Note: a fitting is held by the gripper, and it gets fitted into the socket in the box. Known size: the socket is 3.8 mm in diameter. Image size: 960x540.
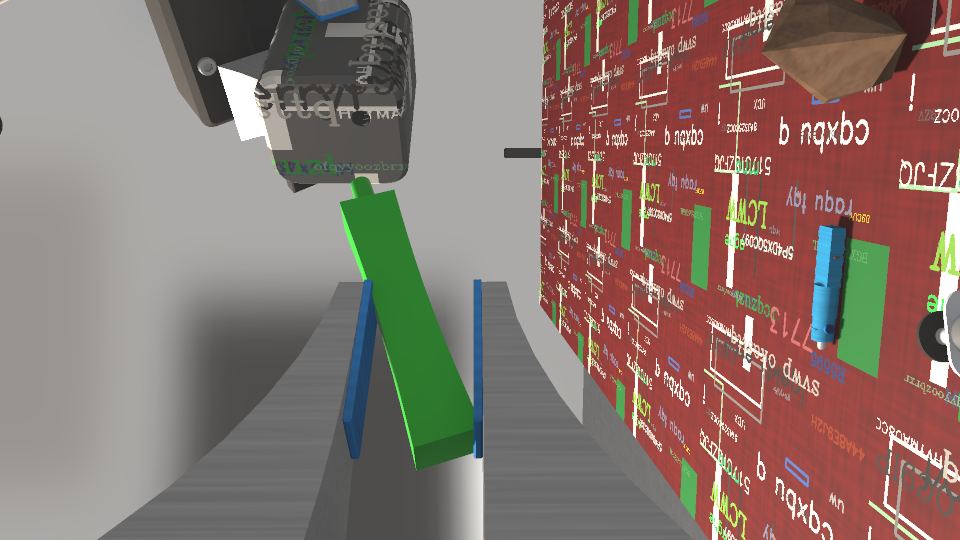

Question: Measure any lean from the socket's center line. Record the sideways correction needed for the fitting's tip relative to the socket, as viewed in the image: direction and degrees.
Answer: Right, 19°

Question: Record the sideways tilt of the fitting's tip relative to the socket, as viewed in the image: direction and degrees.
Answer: Left, 19°

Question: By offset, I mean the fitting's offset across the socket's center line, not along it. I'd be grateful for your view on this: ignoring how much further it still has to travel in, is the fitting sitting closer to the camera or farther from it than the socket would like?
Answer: closer

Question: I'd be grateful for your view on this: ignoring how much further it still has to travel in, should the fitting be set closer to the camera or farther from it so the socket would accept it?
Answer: farther

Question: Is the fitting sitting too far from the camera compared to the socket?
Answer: No

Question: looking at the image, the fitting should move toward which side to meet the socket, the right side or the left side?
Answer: the left side

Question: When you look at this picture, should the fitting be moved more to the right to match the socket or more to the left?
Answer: left
